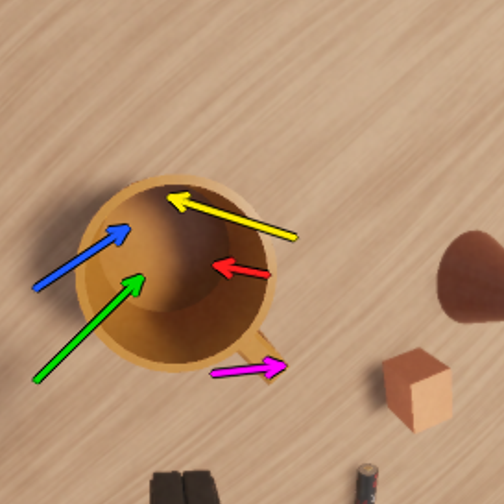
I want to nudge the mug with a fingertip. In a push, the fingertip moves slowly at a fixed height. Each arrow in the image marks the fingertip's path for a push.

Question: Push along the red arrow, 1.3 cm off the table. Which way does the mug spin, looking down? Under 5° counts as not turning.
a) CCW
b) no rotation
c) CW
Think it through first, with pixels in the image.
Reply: The push goes from [267, 274] to [216, 265].
In the image, it goes mostly left.
The center of mass is at [178, 267]. Projected to the push's height, it's at [174, 259].
The push's line passes through the center of mass.
Pushing left, through the center of mass, slides it with almost no turn.
Answer: b
